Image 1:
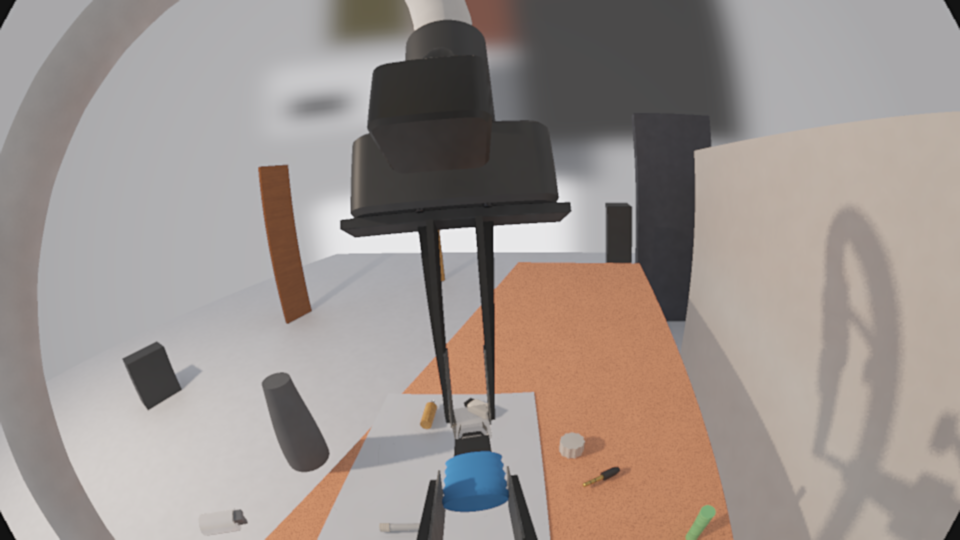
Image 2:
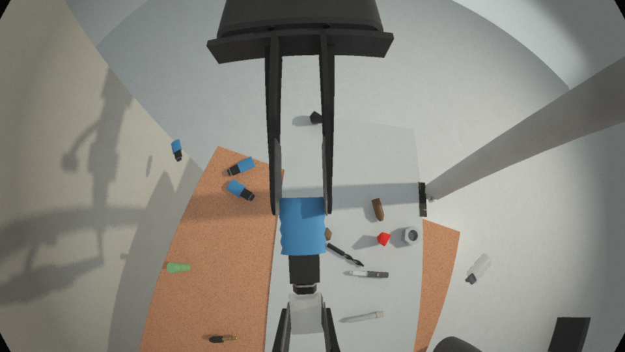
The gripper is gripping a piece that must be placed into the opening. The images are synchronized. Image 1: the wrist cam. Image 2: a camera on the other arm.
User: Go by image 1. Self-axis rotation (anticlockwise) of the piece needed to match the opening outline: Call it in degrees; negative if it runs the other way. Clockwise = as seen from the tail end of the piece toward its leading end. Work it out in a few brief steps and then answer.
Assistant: Across its leading end, its midline runs from [459, 437] to [485, 434]
Matched to the opening, that would run from [459, 437] to [485, 433]
So it's rolled about 2° clockwise
Answer: +2
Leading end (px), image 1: [472, 435]
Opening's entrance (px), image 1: [472, 432]
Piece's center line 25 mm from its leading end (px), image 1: [473, 461]
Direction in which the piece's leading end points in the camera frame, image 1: [-0.04, 0.01, 1.00]
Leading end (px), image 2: [305, 292]
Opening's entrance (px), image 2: [305, 296]
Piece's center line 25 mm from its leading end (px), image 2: [303, 251]
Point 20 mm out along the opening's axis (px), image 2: [304, 264]
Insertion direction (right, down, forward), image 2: [0.03, 0.99, -0.10]
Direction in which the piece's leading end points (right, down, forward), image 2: [0.03, 0.99, -0.10]
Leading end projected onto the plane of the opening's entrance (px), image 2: [305, 295]
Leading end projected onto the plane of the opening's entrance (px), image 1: [472, 434]
